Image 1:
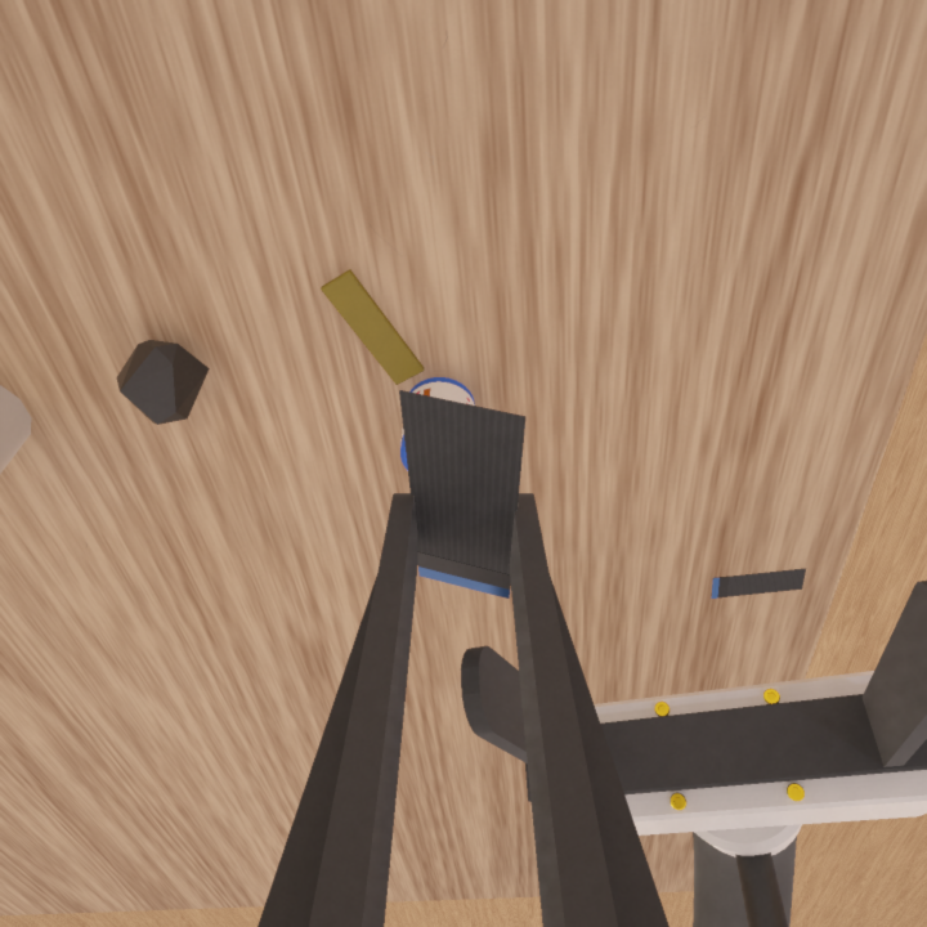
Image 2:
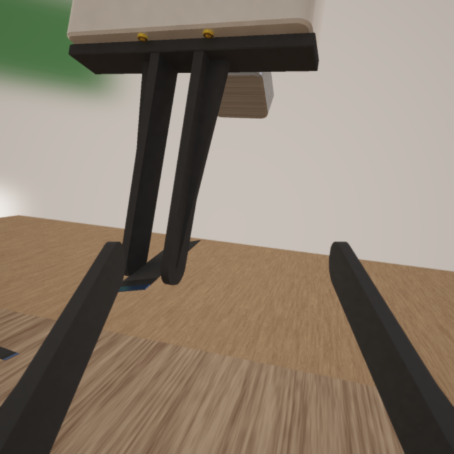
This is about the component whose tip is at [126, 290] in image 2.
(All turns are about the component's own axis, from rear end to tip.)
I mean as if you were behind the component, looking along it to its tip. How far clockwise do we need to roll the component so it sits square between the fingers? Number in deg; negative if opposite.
-16
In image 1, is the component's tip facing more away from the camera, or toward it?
Away
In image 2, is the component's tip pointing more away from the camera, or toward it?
Toward
